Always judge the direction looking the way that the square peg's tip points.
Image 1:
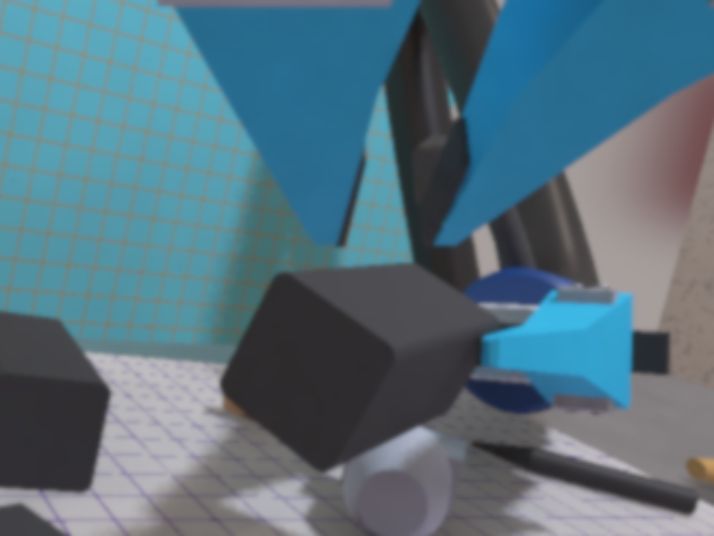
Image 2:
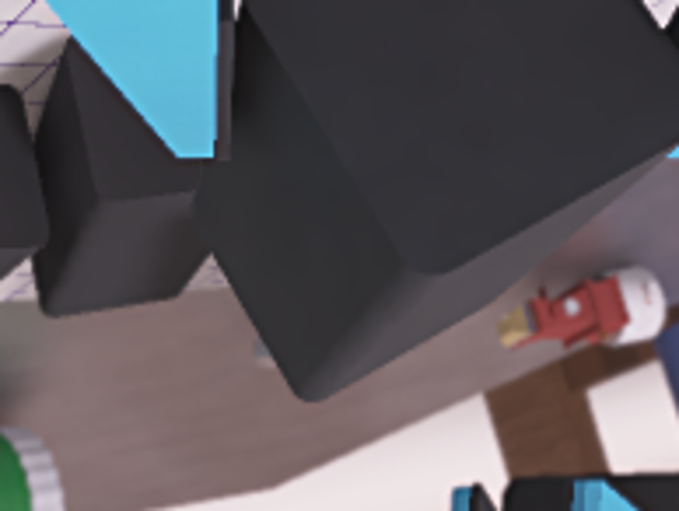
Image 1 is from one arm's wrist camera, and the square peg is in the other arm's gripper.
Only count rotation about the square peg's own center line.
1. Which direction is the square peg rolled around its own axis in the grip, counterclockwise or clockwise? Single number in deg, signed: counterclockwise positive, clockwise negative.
30
